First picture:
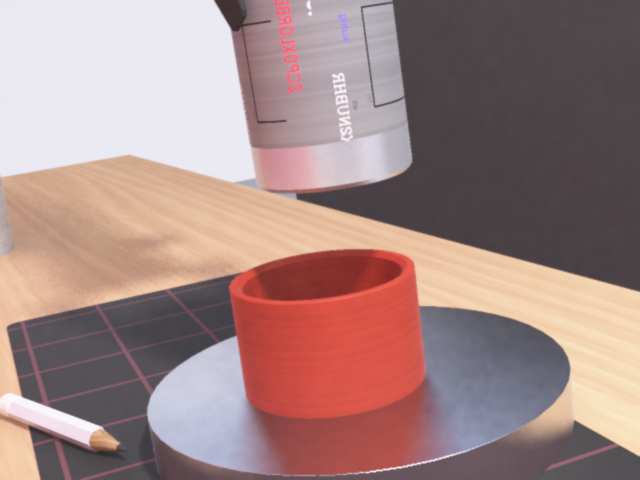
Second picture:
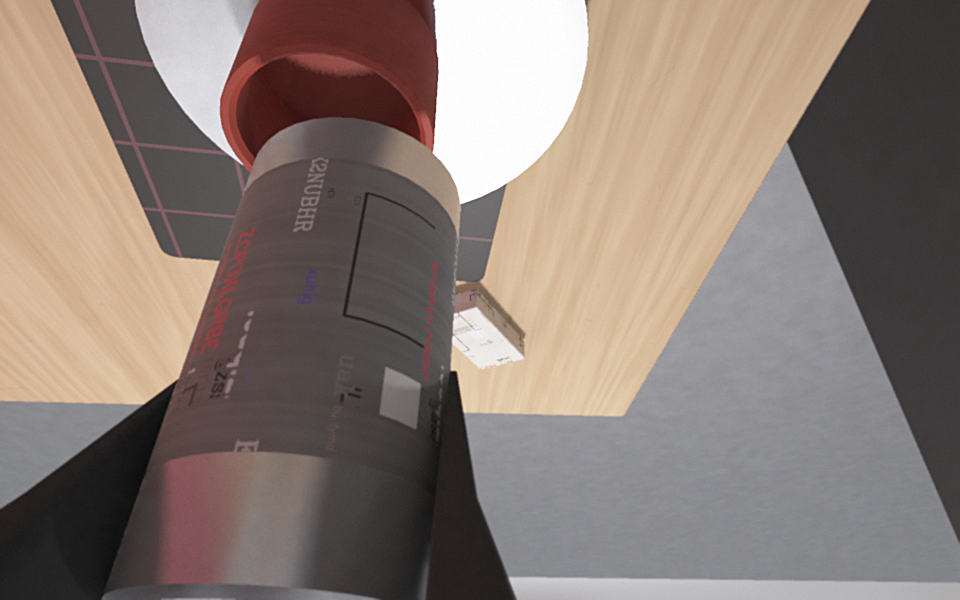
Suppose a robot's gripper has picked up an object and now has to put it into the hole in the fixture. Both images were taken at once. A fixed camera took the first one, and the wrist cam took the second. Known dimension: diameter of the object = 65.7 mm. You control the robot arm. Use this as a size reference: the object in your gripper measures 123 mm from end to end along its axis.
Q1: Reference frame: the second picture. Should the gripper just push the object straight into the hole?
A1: No. Move the object 13.1 mm to the left and 12.5 mm further from the camera. Then push it straight in.
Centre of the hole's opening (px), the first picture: [321, 273]
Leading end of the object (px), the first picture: [334, 176]
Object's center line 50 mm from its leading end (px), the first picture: [317, 55]
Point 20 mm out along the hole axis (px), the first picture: [315, 226]
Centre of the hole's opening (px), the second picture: [329, 138]
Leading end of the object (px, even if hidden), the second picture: [359, 196]
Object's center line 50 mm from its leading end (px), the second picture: [333, 327]
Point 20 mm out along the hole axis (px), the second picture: [321, 176]
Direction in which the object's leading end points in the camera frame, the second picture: [0.03, -0.81, 0.58]
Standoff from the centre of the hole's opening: 37.3 mm
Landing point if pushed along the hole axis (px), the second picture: [371, 121]
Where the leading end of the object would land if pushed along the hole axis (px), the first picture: [345, 261]
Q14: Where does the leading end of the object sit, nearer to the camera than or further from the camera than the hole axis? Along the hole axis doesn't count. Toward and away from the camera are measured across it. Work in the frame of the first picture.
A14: Further
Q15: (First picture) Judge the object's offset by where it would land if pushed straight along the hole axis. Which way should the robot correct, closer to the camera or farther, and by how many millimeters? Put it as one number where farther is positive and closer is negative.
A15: -14.8 mm
